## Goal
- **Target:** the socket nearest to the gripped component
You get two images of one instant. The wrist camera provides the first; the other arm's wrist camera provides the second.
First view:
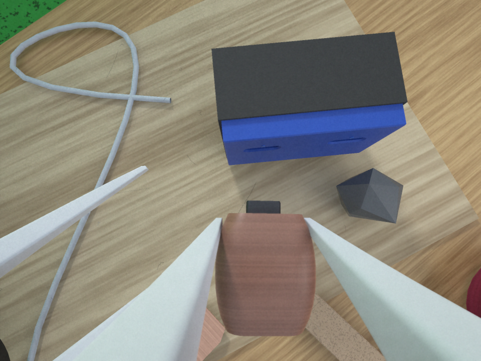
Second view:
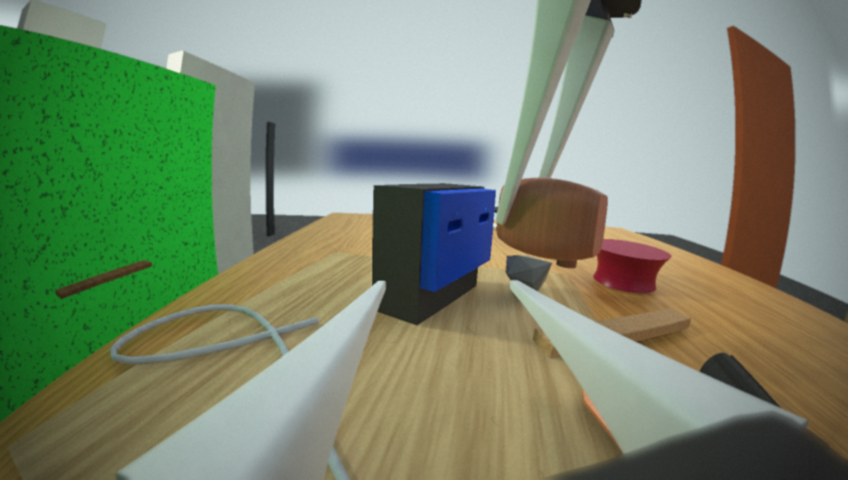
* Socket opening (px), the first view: [262, 149]
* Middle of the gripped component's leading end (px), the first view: [263, 201]
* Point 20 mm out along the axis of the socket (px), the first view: [266, 186]
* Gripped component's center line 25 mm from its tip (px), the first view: [263, 255]
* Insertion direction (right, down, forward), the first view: [-0.10, -0.99, 0.14]
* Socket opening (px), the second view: [455, 225]
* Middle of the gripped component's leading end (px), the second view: [500, 209]
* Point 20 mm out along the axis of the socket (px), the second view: [487, 230]
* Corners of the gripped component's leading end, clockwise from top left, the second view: [494, 206], [506, 206], [506, 212], [494, 213]
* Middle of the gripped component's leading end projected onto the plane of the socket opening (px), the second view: [454, 204]
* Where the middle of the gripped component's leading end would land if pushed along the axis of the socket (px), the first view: [257, 143]
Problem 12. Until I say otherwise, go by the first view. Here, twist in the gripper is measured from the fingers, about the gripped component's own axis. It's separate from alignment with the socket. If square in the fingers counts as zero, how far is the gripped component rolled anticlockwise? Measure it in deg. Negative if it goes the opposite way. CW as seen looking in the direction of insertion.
-3
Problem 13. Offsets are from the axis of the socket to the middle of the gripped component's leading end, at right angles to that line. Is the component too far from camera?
No
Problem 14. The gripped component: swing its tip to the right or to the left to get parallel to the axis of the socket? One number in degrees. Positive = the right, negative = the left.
-6
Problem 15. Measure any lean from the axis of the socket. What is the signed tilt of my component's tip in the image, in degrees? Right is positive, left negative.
6°
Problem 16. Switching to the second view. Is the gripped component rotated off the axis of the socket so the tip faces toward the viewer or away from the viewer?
Away
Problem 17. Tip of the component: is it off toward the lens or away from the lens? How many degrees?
Away from the lens, 6°
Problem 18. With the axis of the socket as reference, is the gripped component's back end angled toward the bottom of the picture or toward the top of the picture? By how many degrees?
1 degree down
